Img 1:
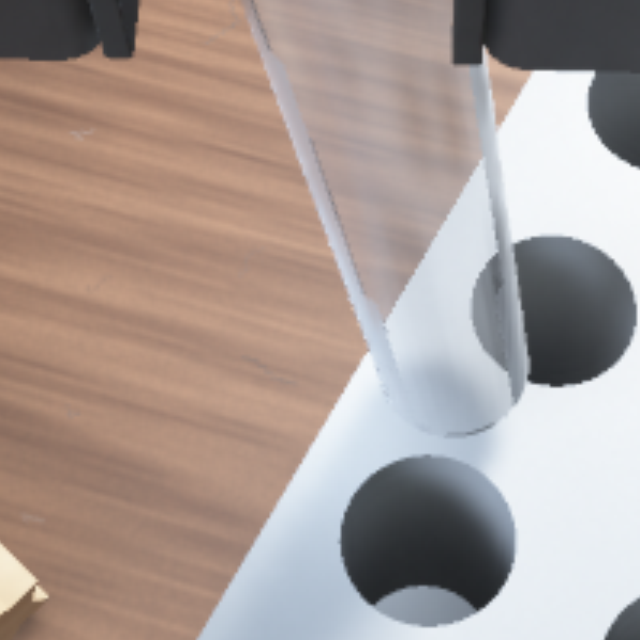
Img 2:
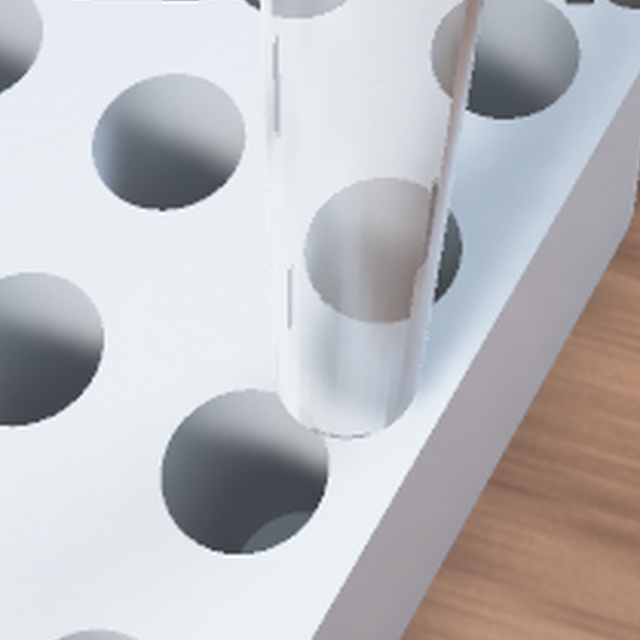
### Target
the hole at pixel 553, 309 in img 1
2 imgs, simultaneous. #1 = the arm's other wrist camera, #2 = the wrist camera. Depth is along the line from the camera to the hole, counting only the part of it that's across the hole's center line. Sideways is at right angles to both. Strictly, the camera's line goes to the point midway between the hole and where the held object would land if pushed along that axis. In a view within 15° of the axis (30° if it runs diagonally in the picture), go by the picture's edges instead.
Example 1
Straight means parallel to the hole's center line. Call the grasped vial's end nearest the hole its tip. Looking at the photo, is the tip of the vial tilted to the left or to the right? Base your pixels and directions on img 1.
To the right.
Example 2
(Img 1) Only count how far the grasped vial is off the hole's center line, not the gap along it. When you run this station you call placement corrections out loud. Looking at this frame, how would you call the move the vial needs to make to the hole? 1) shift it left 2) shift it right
2
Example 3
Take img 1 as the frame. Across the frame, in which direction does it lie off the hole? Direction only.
left
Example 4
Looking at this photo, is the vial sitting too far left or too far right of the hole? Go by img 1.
It's sitting too far left.
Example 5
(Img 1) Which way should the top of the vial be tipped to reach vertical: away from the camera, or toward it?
away
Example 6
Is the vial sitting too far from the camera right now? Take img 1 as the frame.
No
